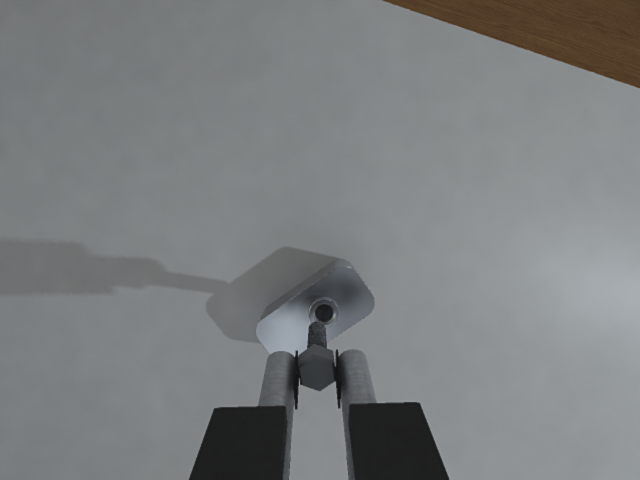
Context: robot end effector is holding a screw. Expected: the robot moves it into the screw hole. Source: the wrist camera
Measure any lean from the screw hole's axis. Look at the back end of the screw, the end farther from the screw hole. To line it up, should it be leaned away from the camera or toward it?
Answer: Toward it
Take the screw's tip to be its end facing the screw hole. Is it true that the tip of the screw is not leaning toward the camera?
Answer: No
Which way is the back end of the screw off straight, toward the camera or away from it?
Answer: Away from the camera, by 3°.
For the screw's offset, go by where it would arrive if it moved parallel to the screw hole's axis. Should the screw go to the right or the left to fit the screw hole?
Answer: It should go to the right.
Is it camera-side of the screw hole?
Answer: No.
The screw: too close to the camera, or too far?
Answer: Too far
